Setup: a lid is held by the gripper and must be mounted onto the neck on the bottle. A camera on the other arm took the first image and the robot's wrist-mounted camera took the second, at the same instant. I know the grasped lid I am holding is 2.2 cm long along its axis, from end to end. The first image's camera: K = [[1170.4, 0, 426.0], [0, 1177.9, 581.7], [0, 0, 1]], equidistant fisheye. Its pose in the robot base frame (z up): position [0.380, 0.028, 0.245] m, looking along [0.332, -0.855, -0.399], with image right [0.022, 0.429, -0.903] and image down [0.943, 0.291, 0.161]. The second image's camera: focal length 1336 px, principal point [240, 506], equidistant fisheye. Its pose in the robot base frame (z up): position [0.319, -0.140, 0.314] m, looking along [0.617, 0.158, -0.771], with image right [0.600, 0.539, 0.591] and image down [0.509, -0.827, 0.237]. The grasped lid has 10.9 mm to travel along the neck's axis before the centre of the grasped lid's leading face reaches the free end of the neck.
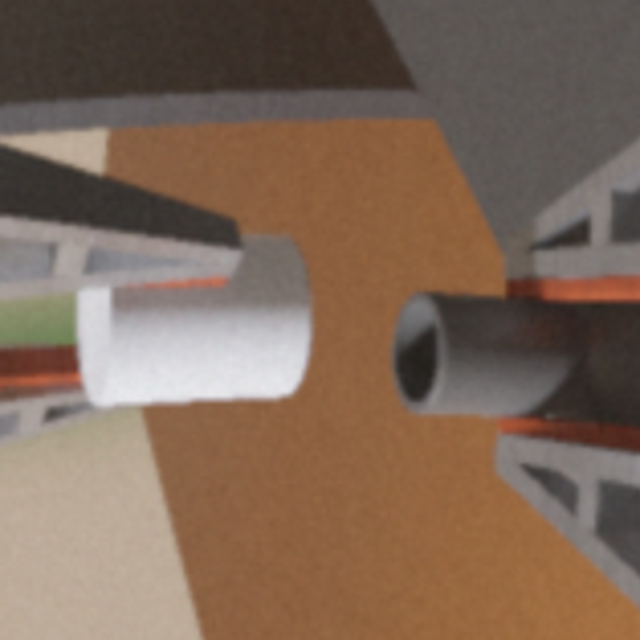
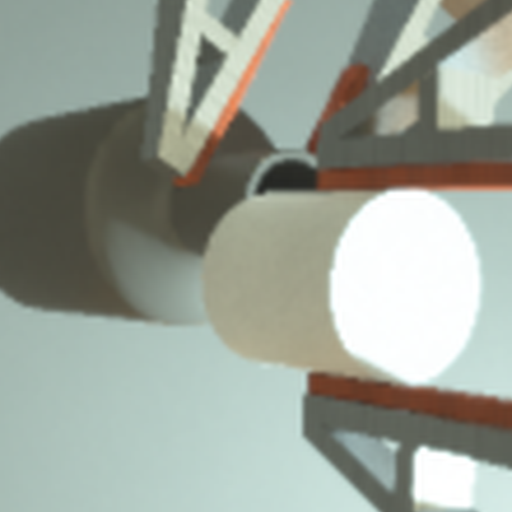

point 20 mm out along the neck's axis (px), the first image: [235, 347]
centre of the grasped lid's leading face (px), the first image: [283, 314]
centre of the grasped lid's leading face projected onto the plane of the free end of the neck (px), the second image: [219, 276]
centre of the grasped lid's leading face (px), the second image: [271, 279]
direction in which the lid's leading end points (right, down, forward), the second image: [-0.56, -0.17, 0.81]
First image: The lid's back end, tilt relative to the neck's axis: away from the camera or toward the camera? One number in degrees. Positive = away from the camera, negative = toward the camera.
-2
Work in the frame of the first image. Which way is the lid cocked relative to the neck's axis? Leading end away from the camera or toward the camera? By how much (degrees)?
away, 2°
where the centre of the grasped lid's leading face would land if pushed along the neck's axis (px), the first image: [372, 318]
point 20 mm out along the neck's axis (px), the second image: [400, 202]
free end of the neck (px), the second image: [292, 204]
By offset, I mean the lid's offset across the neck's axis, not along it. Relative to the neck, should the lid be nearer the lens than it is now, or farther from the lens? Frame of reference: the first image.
Nearer
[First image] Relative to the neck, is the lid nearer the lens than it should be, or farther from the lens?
Farther
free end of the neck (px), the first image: [416, 352]
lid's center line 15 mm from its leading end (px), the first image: [153, 317]
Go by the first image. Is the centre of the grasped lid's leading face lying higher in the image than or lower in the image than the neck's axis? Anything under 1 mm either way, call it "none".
higher
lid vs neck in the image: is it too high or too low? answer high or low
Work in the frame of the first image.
high
